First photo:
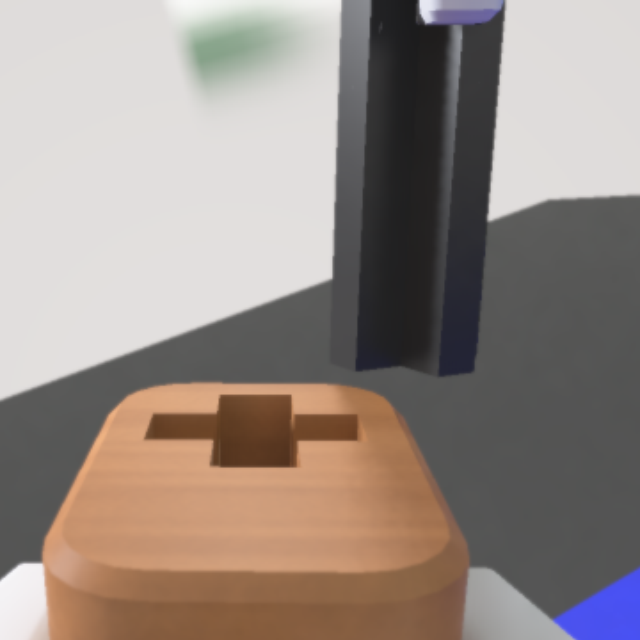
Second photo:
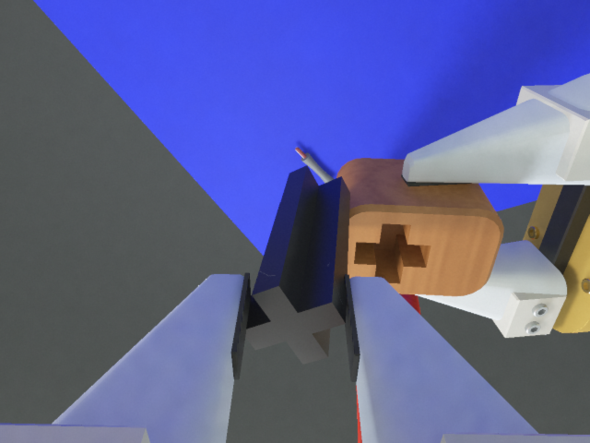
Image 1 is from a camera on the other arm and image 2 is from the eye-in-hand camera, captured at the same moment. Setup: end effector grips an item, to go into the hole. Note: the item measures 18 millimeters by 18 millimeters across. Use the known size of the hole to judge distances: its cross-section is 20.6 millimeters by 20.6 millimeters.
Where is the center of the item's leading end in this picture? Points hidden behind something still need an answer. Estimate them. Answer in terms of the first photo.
x=404, y=360
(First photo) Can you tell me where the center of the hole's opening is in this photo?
x=255, y=426
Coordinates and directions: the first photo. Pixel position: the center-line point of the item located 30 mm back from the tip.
x=419, y=92
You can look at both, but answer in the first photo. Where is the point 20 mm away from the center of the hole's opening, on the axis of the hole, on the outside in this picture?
x=256, y=212
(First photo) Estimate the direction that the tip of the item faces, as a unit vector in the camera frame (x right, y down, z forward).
[0.00, 0.96, 0.28]
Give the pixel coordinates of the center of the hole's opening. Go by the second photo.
x=391, y=254
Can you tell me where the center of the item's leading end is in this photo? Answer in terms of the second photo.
x=314, y=197
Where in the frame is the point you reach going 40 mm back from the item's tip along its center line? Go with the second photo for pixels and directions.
x=296, y=302
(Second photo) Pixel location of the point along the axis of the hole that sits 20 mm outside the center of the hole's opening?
x=401, y=304
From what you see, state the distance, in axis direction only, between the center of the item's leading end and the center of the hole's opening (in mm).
0.6 mm
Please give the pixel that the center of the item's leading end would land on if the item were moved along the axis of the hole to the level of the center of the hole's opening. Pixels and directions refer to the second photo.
x=314, y=196
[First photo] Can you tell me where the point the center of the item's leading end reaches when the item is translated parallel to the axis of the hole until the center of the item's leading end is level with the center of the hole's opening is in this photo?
x=403, y=365
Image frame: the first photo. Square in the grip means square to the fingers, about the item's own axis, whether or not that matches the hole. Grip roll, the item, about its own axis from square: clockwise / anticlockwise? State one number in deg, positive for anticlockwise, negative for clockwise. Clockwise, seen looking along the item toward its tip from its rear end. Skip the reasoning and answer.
29
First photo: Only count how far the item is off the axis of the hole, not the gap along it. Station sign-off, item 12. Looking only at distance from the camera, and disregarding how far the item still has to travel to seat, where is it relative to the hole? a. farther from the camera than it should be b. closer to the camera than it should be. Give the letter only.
a
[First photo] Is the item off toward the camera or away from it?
away
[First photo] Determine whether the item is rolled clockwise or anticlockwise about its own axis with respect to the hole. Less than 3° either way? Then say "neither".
Anticlockwise
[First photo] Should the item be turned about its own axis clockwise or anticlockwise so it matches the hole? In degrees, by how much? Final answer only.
Clockwise, 29°
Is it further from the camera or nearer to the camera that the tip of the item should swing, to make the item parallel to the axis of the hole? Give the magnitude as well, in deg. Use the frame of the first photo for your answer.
Further, 3°
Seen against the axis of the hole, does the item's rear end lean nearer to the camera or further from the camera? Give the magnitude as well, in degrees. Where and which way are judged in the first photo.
Further, 3°
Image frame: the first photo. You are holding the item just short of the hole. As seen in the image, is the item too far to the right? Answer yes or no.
Yes
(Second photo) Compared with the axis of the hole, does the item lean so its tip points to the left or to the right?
Right
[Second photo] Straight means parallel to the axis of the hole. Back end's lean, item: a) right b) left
b
